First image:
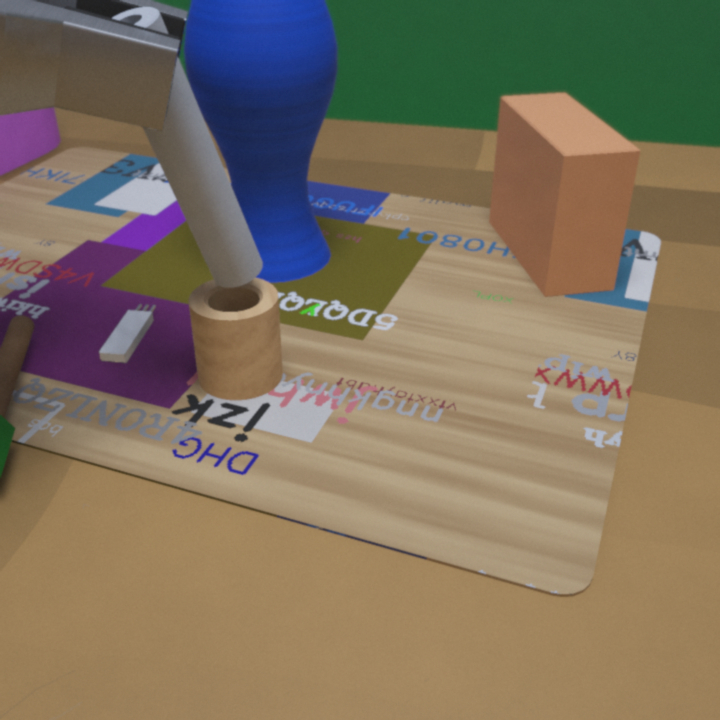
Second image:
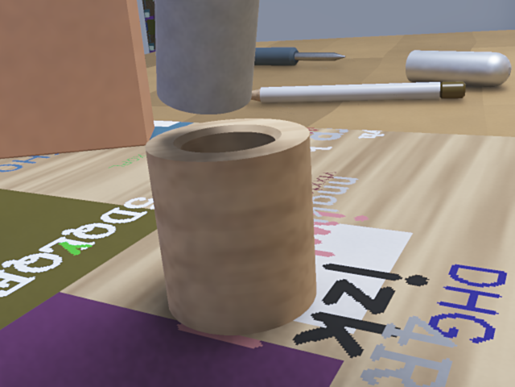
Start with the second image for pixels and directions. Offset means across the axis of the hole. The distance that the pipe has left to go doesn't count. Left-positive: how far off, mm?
3 mm
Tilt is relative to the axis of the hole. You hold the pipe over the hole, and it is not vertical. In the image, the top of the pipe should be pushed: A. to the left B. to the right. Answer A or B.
A
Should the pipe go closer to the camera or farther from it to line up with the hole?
Closer
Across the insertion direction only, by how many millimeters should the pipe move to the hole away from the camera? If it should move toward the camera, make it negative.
-2 mm
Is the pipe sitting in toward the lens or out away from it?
out
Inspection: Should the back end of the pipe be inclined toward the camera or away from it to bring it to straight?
The back end should be inclined 16° away from the camera.
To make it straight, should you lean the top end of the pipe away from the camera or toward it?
away
